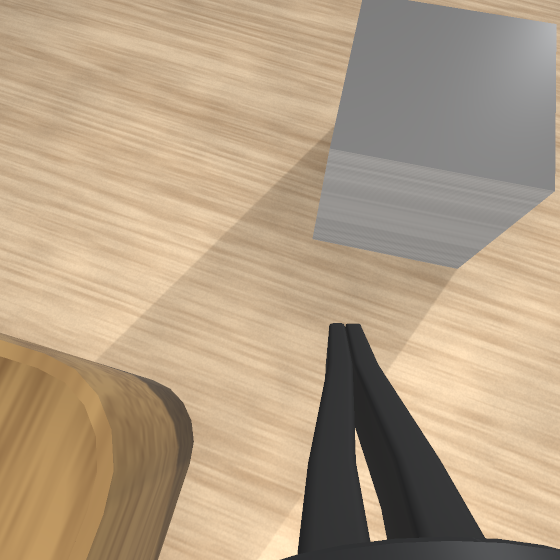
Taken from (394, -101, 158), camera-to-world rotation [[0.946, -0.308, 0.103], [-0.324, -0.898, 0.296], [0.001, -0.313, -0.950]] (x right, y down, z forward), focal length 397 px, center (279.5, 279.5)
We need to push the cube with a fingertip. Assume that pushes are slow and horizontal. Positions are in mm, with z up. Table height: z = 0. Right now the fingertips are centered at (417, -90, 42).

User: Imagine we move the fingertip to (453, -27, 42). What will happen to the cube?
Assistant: It slides, and turns clockwise by about 20° (seen from above).

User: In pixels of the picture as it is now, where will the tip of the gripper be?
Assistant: (370, 142)

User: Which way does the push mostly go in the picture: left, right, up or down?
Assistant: up

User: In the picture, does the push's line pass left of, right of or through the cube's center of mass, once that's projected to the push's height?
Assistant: Left of it
